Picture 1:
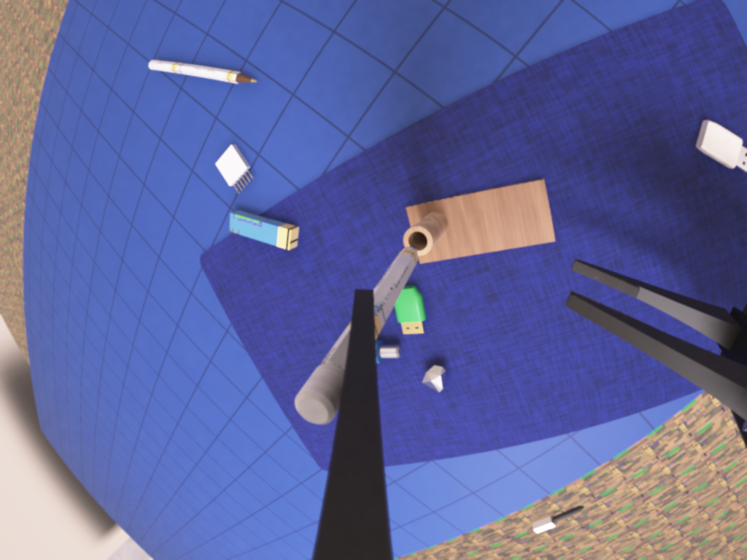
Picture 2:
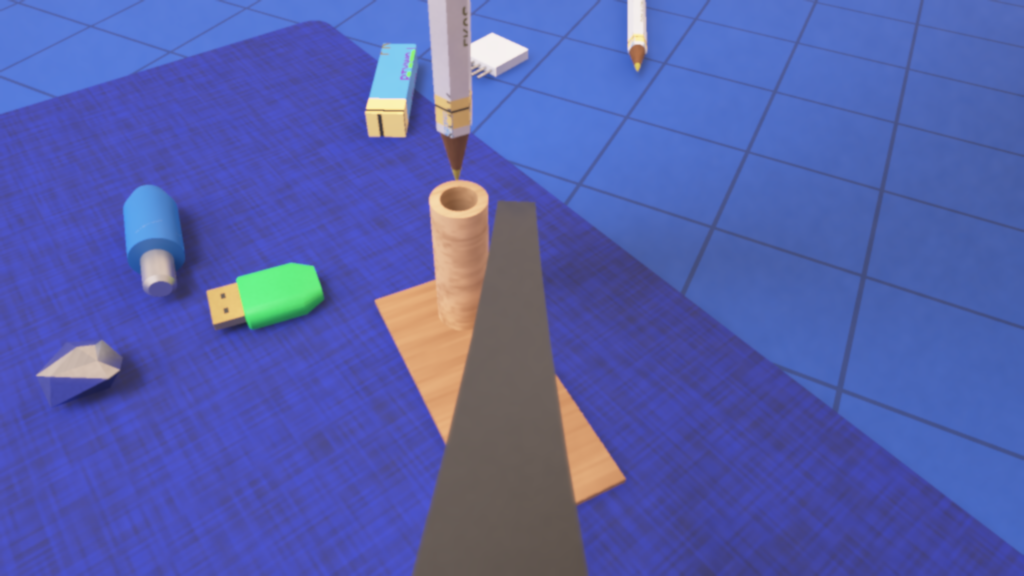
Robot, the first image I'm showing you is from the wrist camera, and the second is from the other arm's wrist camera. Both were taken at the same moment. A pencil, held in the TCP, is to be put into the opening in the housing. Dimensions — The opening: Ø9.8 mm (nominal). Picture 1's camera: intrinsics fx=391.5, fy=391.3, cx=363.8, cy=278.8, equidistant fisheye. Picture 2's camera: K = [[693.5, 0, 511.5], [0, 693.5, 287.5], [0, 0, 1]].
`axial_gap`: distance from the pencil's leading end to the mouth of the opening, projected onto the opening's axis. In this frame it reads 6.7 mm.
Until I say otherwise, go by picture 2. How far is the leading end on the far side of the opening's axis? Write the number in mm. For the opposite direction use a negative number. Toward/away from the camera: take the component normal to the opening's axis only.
-0.7
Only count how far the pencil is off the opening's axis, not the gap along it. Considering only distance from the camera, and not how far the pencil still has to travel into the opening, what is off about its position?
It is too close to the camera
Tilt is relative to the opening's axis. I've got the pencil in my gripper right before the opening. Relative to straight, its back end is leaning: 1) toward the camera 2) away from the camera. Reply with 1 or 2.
1
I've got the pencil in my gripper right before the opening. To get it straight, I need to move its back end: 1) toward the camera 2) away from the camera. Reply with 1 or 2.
2
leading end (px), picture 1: (415, 245)
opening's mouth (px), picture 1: (417, 241)
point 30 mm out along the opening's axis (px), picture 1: (399, 257)
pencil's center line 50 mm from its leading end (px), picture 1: (393, 282)
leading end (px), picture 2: (456, 179)
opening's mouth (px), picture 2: (458, 198)
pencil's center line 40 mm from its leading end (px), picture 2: (450, 33)
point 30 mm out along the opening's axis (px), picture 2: (454, 93)
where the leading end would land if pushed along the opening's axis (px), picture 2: (457, 200)
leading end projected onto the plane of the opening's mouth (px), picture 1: (419, 242)
